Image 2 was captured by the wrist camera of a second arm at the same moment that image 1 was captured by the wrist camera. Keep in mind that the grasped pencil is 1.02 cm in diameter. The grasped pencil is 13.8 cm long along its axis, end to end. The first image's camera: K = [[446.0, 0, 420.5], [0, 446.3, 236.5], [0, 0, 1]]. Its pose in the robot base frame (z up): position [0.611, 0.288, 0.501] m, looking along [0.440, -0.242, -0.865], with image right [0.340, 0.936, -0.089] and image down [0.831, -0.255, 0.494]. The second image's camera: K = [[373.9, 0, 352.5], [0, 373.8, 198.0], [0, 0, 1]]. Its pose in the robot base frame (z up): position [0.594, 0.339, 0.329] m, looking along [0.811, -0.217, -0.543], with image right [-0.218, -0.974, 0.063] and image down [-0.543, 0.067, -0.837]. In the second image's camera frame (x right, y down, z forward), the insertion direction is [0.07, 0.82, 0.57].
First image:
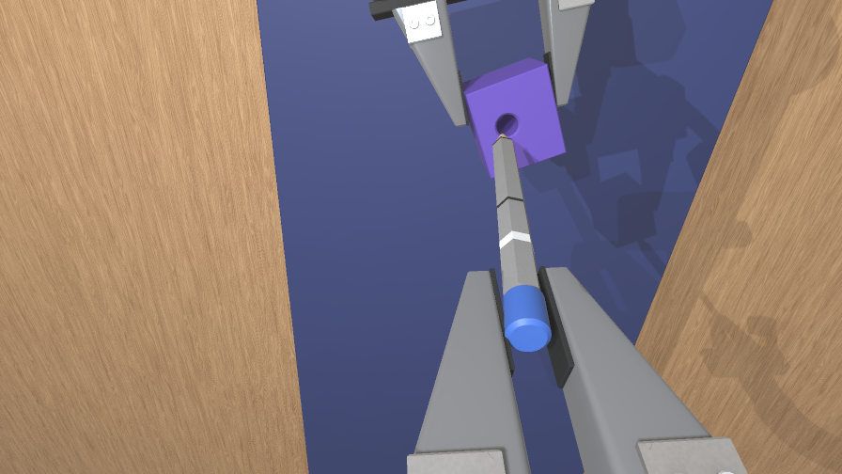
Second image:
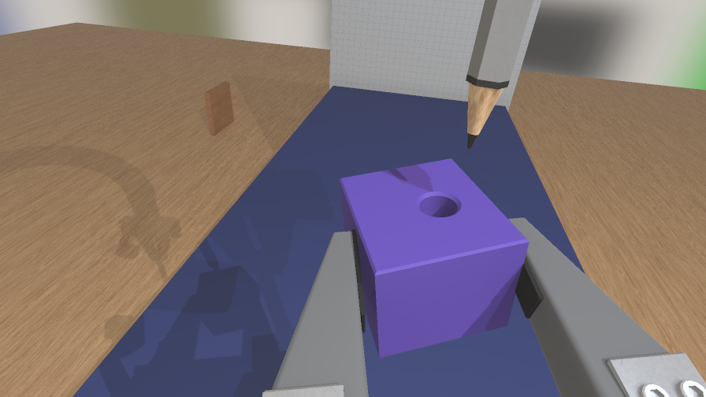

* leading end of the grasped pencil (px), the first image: (502, 134)
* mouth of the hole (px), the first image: (507, 125)
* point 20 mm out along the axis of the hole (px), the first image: (516, 135)
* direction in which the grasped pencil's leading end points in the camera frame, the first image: [0.11, -0.52, 0.84]
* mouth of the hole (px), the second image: (438, 203)
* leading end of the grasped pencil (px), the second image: (469, 147)
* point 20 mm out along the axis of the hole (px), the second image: (442, 145)
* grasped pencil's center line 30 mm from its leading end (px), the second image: (501, 28)
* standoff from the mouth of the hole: 19.5 mm
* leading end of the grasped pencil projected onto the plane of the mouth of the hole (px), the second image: (462, 205)
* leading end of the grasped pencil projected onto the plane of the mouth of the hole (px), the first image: (494, 125)
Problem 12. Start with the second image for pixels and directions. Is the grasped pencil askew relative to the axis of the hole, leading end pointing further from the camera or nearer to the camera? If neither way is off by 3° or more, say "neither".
nearer
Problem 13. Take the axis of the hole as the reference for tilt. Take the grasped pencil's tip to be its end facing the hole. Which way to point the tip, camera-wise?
Away from the camera.
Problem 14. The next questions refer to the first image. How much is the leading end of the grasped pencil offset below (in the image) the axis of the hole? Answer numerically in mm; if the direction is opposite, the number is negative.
-0.6
